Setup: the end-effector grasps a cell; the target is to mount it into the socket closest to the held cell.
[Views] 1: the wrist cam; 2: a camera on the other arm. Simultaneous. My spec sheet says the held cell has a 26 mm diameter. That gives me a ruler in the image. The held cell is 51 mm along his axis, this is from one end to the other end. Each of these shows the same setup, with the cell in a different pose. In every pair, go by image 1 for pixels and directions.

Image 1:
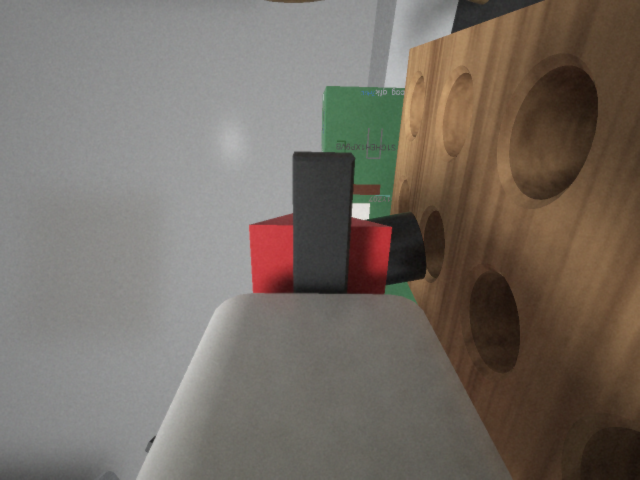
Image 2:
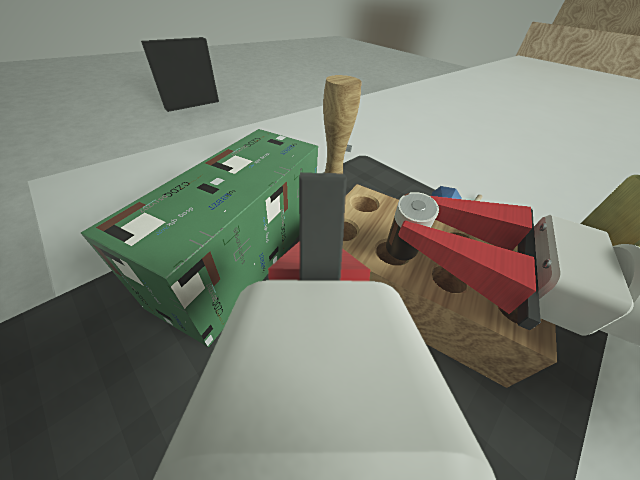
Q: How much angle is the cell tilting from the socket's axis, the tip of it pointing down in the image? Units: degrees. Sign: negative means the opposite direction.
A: -11
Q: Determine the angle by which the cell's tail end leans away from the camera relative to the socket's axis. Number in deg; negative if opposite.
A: 5
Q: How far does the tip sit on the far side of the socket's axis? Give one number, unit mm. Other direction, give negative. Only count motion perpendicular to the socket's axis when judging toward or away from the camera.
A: -5.7
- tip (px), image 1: [416, 245]
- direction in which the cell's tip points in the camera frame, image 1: [0.98, -0.18, -0.05]

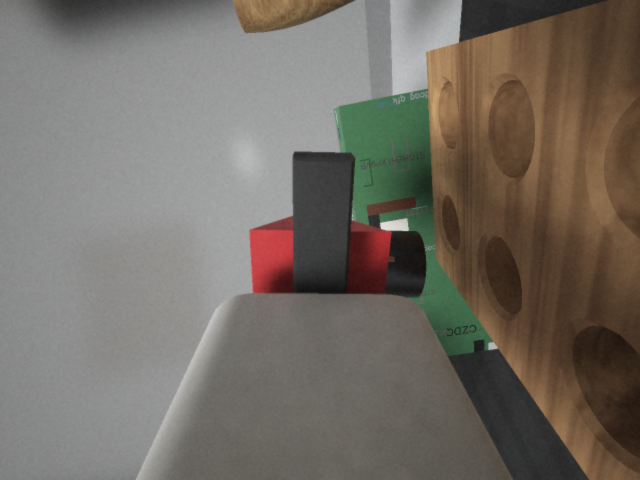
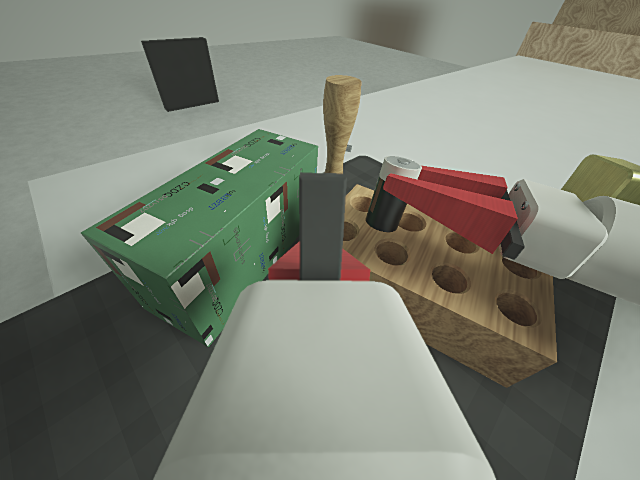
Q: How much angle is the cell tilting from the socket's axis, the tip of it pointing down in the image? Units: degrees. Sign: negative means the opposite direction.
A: 10
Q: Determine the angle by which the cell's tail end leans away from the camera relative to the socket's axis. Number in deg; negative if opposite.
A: -7
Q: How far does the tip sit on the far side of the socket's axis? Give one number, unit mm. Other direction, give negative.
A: 13.5
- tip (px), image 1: [415, 264]
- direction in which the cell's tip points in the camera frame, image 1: [1.00, 0.01, 0.03]

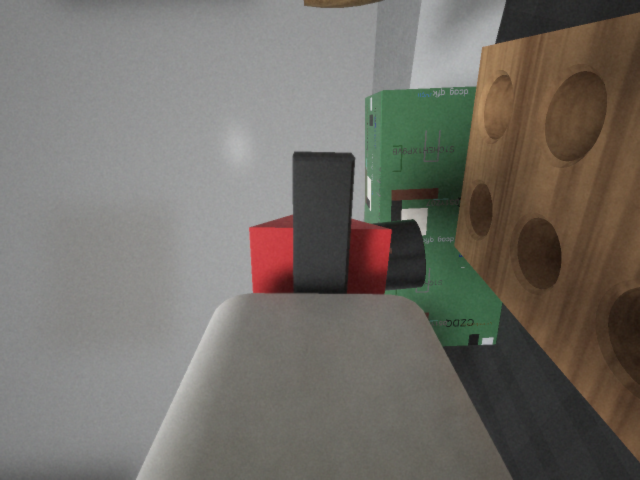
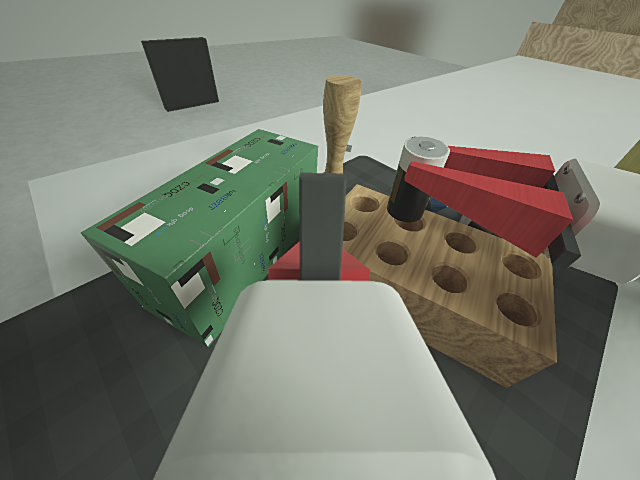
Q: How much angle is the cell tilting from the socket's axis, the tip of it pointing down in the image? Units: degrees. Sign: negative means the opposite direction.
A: -3
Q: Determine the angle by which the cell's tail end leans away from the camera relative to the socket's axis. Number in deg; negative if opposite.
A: 2
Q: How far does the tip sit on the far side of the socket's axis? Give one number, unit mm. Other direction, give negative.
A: 2.1
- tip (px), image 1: [416, 253]
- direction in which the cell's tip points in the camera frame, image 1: [0.99, -0.10, -0.04]
